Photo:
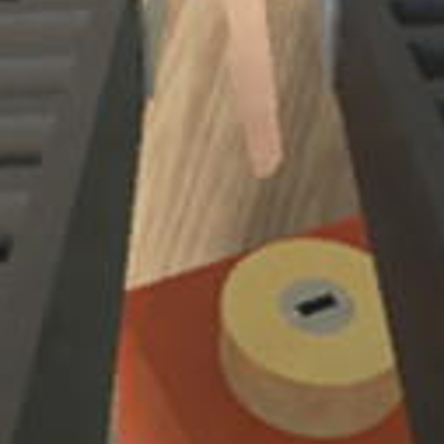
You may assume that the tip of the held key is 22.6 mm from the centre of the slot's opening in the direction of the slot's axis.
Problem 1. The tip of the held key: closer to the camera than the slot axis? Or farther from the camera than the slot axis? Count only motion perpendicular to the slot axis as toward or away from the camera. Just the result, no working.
Farther

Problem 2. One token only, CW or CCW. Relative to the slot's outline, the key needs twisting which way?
CCW

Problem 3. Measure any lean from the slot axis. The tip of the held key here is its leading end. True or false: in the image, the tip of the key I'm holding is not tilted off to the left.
True

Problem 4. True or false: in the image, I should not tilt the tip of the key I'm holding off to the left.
False

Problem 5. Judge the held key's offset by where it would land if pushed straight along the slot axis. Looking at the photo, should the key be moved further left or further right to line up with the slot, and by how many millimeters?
Further right, 10.2 mm

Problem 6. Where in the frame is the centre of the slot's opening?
[317, 305]

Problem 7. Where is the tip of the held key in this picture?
[262, 172]

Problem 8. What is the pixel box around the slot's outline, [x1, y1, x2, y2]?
[294, 292, 340, 318]

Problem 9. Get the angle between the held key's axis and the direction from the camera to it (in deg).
53

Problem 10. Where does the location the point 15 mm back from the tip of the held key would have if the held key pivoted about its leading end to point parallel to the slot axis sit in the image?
[266, 92]

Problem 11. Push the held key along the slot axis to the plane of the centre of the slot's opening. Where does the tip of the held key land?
[257, 280]
